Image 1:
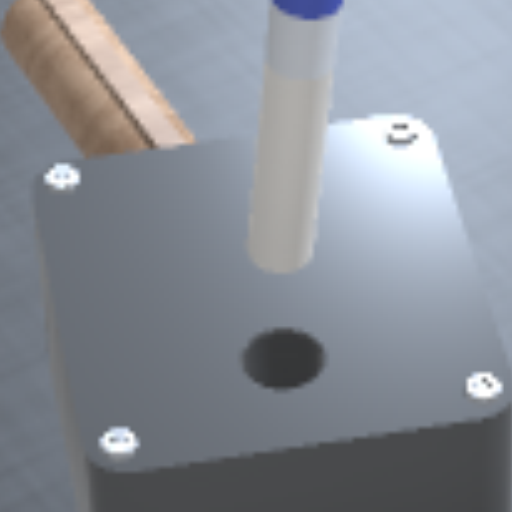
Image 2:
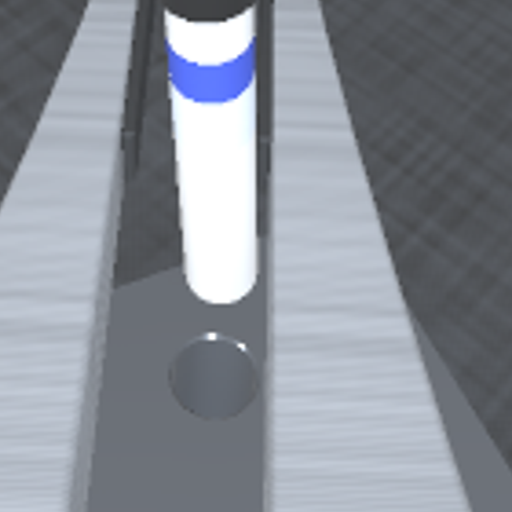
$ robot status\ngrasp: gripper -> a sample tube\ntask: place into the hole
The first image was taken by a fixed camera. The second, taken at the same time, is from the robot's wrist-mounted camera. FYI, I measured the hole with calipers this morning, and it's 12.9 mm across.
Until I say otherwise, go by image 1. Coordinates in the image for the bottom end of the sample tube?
[279, 254]
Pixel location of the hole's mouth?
[282, 358]
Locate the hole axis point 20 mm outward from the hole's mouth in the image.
[278, 266]
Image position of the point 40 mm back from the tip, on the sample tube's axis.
[302, 39]
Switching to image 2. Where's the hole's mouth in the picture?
[214, 375]
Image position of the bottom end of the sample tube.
[221, 273]
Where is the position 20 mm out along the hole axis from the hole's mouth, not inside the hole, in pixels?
[223, 296]
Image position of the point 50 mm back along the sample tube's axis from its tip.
[211, 53]
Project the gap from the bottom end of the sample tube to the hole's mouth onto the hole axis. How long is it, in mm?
23.7 mm
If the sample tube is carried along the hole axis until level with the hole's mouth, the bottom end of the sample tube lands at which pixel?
[211, 367]
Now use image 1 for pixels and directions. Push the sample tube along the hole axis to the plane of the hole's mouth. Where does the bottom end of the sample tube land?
[283, 364]
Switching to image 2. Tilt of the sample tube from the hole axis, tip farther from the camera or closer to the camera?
farther
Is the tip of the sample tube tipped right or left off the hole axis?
right
